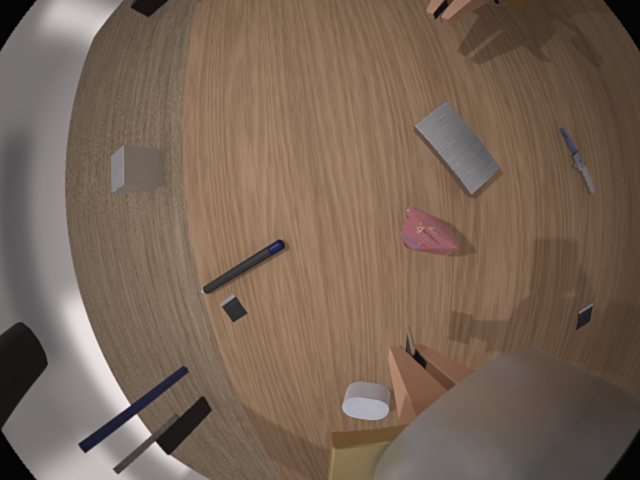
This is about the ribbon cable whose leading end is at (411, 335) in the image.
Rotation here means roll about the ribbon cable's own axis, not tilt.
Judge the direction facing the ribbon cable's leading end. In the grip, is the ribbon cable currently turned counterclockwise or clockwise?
Clockwise
